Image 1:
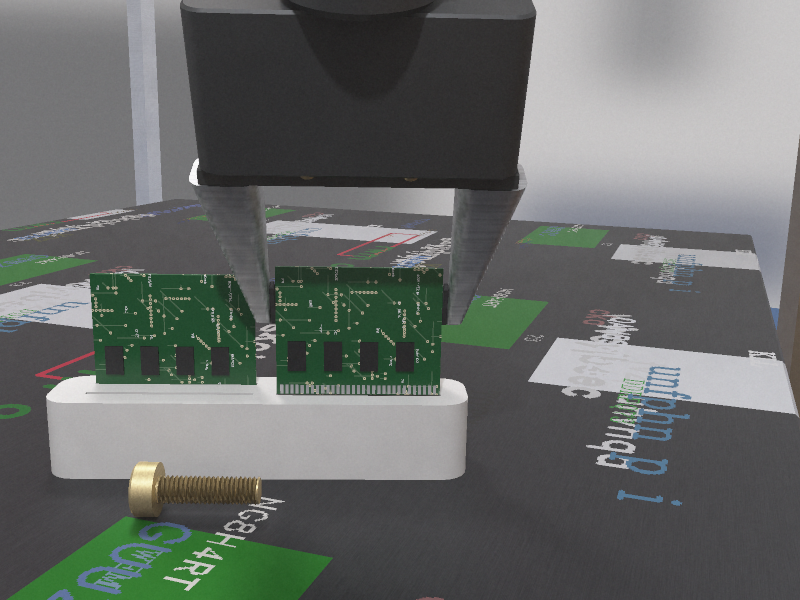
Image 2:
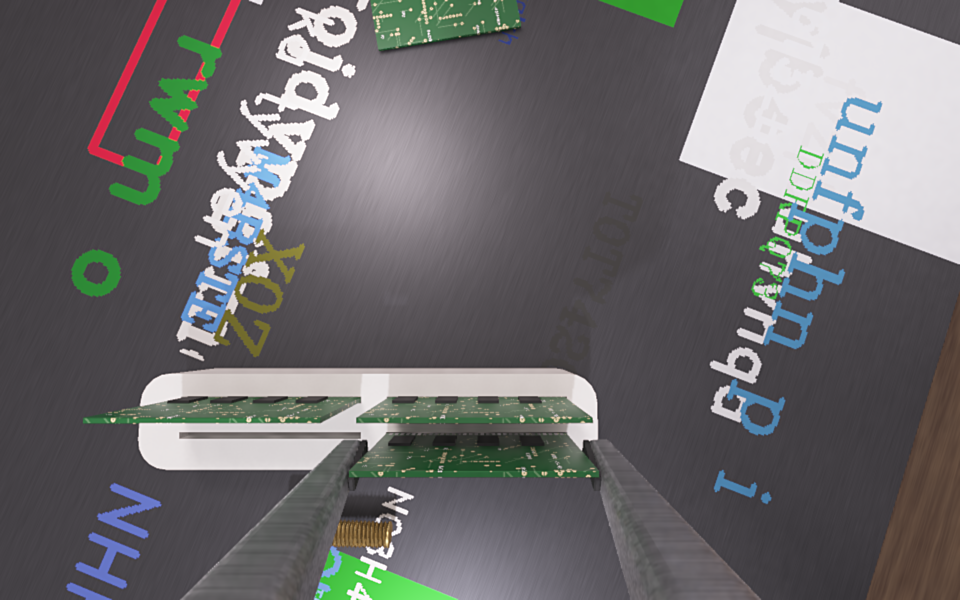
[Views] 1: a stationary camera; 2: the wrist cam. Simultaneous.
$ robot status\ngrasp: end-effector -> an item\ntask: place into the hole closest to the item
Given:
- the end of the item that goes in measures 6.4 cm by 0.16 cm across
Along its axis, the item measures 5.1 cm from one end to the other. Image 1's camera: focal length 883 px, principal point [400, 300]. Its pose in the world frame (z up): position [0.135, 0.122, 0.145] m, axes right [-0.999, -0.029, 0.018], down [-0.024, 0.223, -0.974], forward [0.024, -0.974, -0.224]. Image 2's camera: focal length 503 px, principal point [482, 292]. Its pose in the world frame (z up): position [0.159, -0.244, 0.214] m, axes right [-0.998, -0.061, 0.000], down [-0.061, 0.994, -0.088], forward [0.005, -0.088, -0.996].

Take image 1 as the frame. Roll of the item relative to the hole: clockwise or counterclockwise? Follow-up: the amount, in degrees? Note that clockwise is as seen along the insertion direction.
0.0°
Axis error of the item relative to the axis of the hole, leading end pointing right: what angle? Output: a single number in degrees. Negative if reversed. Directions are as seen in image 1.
0.0
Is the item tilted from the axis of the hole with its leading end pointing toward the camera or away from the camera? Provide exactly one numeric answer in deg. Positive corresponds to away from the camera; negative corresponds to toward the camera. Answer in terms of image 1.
0.2
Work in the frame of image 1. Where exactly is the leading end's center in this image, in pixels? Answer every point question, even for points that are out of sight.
[358, 394]
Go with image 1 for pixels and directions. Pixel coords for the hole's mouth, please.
[358, 394]
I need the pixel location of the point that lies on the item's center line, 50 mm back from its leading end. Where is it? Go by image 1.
[359, 269]
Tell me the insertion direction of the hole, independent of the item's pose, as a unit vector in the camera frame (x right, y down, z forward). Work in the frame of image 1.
[-0.02, 0.97, 0.22]
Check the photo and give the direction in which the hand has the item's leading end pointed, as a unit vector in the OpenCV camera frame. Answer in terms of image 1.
[-0.02, 0.97, 0.23]
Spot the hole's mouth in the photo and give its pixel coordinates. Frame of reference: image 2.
[476, 435]
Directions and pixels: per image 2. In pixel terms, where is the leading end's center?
[476, 434]
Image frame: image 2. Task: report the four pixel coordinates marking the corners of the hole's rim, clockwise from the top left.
[386, 431], [566, 431], [566, 438], [386, 438]
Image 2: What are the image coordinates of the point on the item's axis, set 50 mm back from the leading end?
[474, 473]
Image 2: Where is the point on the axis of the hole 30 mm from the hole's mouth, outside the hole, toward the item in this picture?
[475, 455]
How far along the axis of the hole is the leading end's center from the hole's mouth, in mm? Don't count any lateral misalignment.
0.2 mm
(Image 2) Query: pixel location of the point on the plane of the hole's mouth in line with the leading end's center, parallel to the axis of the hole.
[476, 434]
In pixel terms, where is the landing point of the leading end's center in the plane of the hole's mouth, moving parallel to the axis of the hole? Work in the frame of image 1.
[358, 394]
